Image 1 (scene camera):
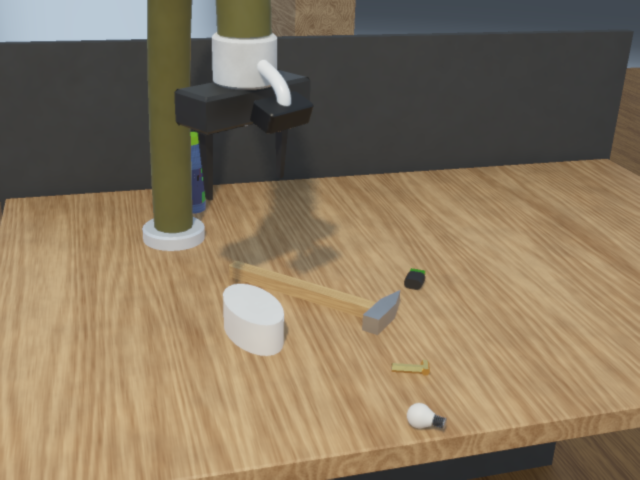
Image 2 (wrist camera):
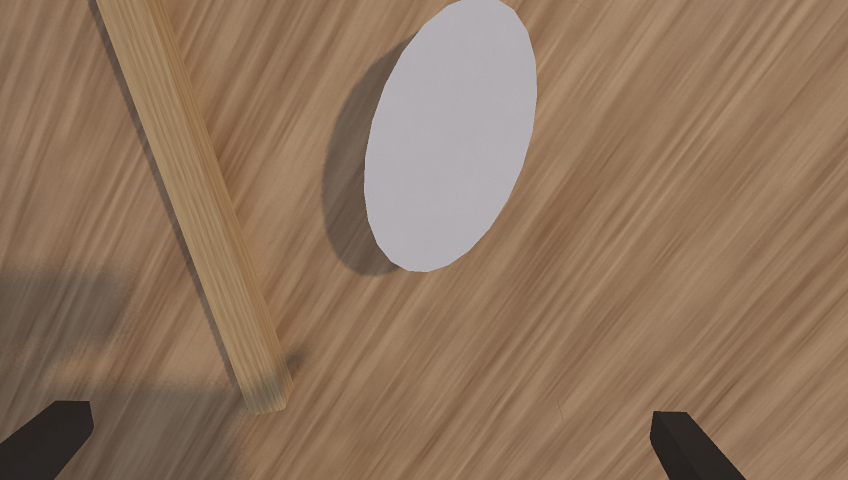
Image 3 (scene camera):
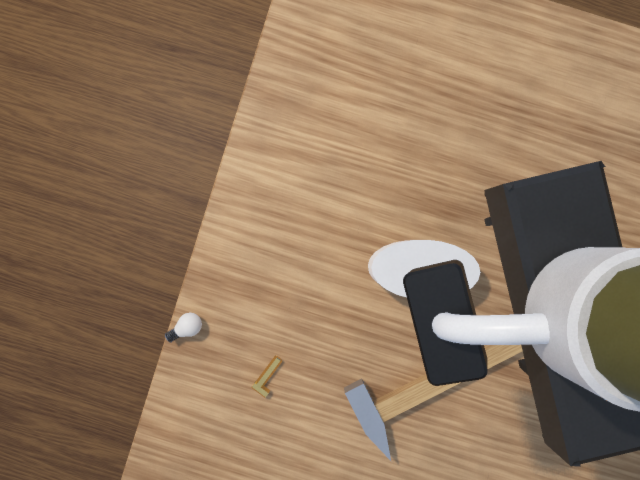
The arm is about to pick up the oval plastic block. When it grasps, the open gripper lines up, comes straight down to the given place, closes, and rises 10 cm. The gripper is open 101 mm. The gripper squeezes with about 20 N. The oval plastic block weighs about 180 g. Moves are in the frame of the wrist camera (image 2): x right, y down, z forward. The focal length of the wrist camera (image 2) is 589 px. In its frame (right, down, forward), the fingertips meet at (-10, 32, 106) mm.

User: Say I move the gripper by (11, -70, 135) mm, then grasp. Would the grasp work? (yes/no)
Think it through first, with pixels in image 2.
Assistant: Open fingertips: (303, 147) and (549, 150)
Their height above the table: 21 mm
Way in: clear.
The fingers overlap it by 19 mm from their tips.
Width at the pads: 61 mm
Once gripped, the pads press on it about 5° from head-on.
Weight: about 180 g
Center of mass: (446, 136), 5 mm horizontally from the middle of where it's gripped
The pads can hold that.
Answer: yes

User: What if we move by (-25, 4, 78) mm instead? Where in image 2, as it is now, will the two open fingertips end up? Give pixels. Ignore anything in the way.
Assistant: (151, 353) and (473, 359)

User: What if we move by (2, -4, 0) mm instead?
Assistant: (105, 393) and (664, 403)

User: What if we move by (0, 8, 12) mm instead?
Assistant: (125, 437) and (628, 446)

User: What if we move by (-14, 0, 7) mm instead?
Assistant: (39, 402) and (562, 412)
